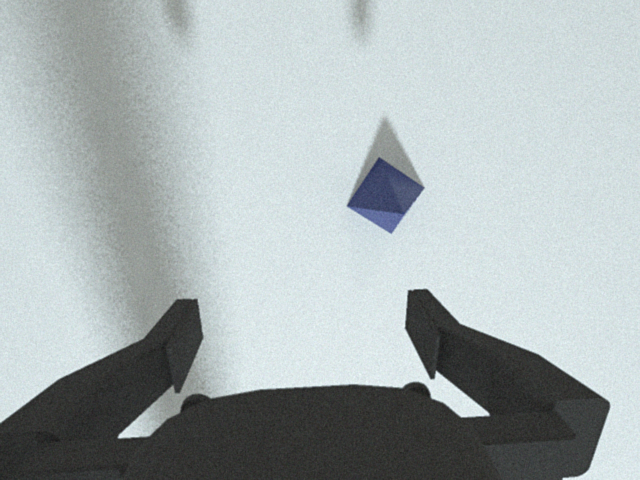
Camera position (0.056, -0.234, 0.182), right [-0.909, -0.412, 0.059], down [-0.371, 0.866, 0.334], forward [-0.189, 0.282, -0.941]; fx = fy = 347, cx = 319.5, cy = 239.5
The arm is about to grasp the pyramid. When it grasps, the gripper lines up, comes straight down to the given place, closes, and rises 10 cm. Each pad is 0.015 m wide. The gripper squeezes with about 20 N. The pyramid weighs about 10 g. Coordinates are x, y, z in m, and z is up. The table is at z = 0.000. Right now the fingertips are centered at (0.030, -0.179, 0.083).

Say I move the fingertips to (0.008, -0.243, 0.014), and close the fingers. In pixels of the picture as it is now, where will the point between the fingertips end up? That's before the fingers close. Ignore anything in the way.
(399, 143)

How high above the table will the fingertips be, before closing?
0.014 m

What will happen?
The fingers miss it, and close on air.

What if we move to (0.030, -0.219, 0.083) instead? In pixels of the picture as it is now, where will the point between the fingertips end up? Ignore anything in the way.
(359, 204)

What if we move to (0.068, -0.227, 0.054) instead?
(260, 121)

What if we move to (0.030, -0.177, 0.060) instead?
(301, 287)

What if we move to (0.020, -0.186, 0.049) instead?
(332, 265)

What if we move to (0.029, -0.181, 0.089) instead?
(313, 319)

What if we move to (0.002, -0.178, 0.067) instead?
(370, 318)

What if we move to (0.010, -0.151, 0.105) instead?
(330, 448)

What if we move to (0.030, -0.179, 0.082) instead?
(304, 312)
